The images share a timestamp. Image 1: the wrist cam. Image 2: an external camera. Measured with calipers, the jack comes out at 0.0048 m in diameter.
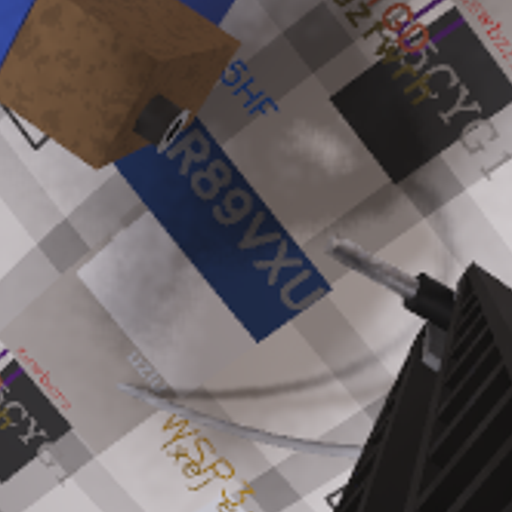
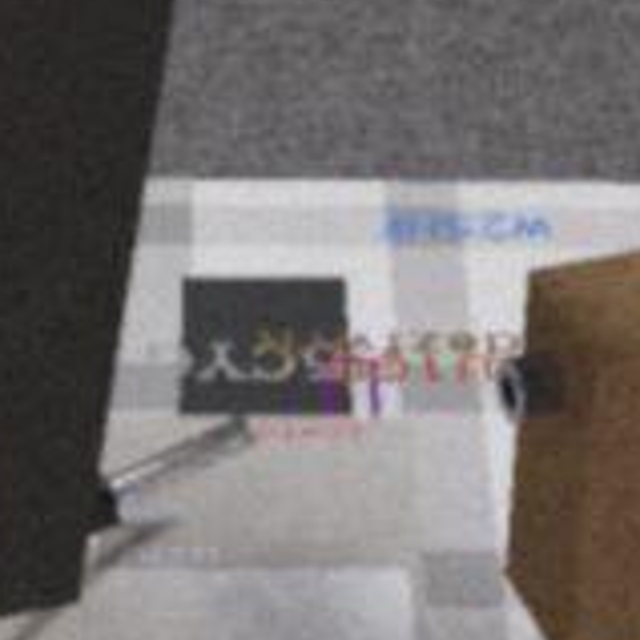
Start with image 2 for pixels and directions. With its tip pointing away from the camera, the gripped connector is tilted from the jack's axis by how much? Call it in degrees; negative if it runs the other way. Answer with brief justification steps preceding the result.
If it were straight, the gripped connector would be seen about 75° from end-on
It's seen about 88° from end-on
Its back end leans 88 - 75 = 13° away from the camera, so its tip points toward the camera
=> -13
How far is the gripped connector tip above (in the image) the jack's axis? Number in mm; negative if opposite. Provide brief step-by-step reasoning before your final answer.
Tip at (250, 428), jack at (509, 391)
Gap along the axis ≈ 33.1 mm
Pushed straight in, it lands at (510, 377)
Its miss has a component of 13.7 px up in the image
Scale that way ≈ 8.28 px/mm
Offset = 13.7 / 8.28 = 1.7 mm
=> 1.7
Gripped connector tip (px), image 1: (329, 243)
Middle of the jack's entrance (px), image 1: (173, 130)
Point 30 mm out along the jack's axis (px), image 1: (316, 229)
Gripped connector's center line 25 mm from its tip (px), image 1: (445, 308)
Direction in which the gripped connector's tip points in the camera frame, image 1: [-0.77, -0.43, -0.47]
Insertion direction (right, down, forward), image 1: [-0.81, -0.56, -0.17]
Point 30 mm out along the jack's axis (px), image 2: (275, 437)
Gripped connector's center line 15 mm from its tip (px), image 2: (134, 482)
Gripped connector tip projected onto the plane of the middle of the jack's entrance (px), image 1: (169, 132)
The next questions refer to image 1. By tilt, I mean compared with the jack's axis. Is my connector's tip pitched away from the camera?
No.
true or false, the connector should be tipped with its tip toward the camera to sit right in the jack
false
